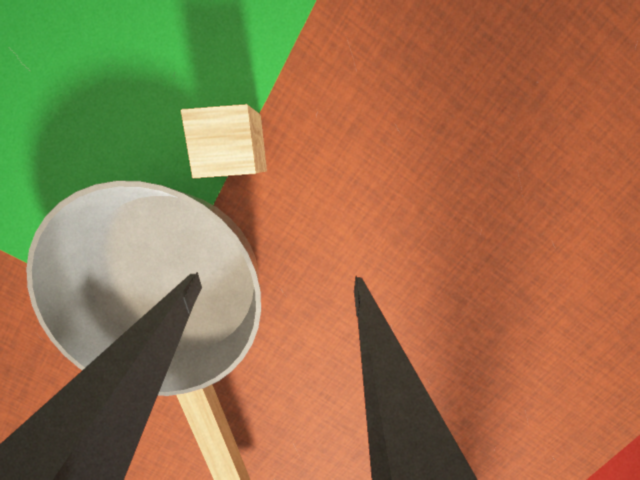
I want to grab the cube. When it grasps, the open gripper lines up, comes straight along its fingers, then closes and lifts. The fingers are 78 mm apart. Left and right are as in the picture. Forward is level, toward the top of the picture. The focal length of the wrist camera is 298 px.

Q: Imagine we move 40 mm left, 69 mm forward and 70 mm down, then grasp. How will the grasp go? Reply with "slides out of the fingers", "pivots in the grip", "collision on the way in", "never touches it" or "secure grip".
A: secure grip

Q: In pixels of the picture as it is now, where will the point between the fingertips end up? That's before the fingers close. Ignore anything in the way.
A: (229, 146)

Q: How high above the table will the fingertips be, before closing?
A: 23 mm

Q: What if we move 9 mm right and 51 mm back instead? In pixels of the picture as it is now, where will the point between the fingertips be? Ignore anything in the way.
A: (297, 368)

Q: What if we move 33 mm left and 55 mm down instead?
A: (241, 250)

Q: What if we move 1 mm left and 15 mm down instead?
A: (278, 271)

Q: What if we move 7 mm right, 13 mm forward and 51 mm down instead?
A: (298, 233)

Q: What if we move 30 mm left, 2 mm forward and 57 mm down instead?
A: (246, 247)

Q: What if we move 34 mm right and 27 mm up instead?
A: (349, 306)

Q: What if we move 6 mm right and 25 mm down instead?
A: (293, 265)
